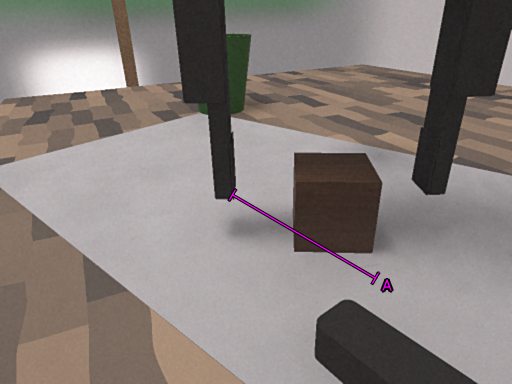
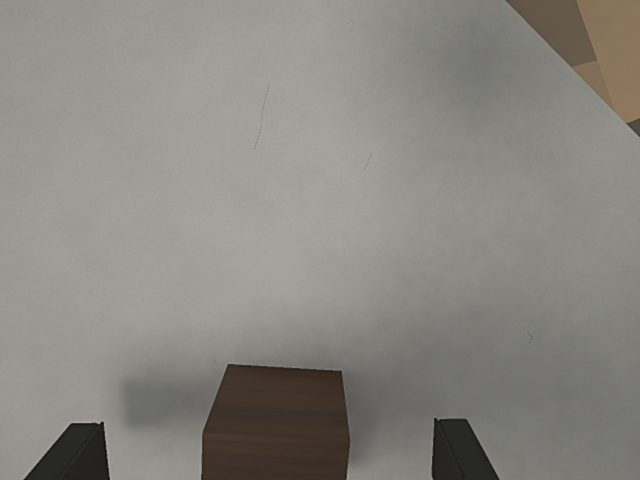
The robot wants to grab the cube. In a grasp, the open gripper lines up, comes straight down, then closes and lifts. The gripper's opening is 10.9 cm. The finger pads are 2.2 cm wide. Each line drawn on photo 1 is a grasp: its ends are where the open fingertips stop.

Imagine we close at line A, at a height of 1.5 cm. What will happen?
It slips out as the fingers close.
